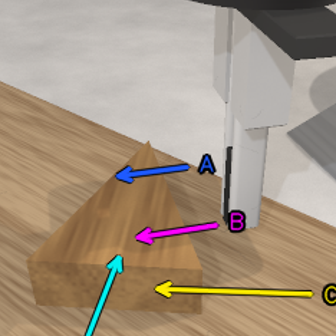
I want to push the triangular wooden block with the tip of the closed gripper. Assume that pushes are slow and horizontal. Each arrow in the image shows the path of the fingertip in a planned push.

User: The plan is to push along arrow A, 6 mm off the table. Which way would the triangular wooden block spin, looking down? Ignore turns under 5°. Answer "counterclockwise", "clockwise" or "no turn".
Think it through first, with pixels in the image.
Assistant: The push goes from (186, 167) to (118, 176).
In the image, it goes mostly left.
The center of mass is at (129, 236). Projected to the push's height, it's at (130, 246).
The push's line passes above the center of mass.
Pushing left, above the center of mass, turns it counterclockwise.
Answer: counterclockwise
